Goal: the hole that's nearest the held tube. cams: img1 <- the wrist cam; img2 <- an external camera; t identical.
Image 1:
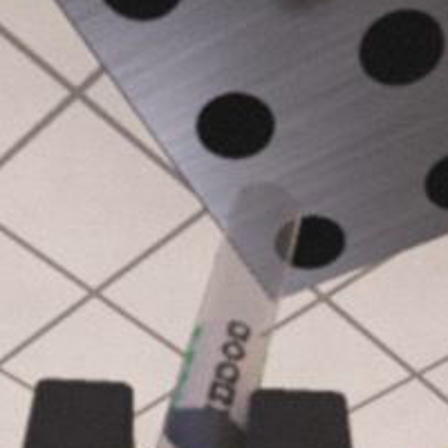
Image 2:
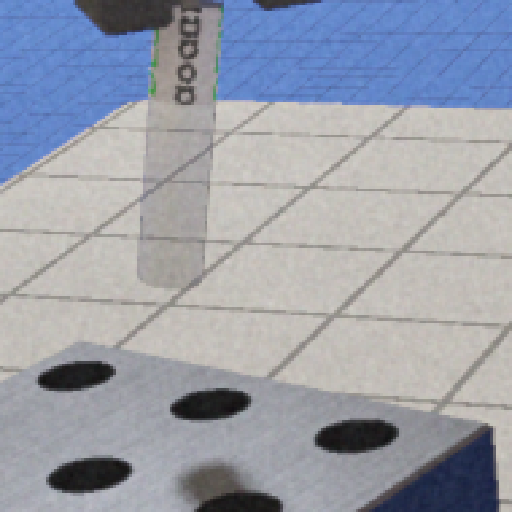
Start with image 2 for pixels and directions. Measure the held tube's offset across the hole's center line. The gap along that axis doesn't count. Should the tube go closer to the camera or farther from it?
Farther

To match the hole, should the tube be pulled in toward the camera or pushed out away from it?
Pushed out

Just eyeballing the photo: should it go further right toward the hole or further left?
It should go further right.

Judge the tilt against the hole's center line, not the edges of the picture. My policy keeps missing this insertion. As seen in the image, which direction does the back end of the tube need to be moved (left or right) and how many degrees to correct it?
Left, 11 degrees

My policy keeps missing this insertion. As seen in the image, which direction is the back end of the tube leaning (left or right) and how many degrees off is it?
Right, 11 degrees

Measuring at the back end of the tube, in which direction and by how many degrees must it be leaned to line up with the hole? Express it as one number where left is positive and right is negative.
+11°

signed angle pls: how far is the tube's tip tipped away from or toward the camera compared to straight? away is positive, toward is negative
-4°

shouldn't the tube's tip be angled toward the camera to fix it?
no
